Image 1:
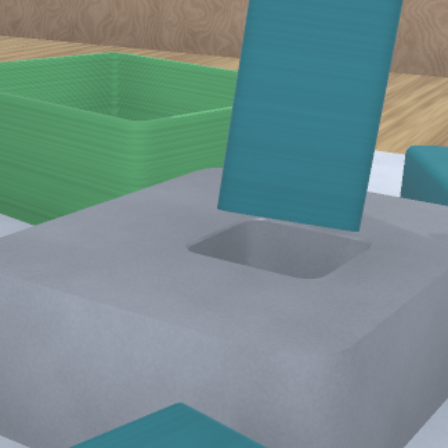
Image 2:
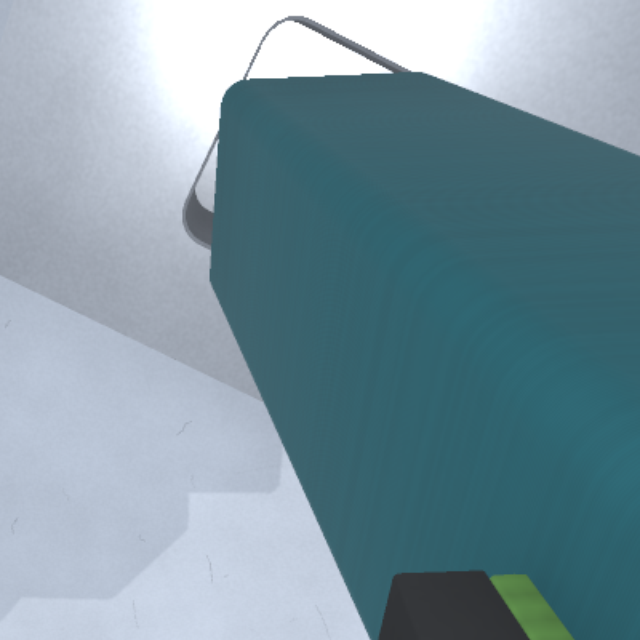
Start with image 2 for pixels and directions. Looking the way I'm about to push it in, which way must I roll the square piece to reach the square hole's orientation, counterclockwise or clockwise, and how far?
Clockwise, 25°.
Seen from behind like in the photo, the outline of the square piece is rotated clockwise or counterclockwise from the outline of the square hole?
counterclockwise
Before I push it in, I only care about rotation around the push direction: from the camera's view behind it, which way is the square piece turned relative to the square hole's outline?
Counterclockwise
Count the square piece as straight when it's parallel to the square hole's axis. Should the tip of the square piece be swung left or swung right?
It should be swung right.
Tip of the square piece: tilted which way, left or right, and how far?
11° to the left
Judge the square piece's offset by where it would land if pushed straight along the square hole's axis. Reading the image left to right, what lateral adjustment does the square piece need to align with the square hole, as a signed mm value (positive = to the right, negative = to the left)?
+0.6 mm
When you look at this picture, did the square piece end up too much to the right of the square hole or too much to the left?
left
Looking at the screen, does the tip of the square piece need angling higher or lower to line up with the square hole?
Lower
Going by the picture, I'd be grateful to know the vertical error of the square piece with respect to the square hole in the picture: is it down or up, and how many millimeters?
Down, 1.4 mm
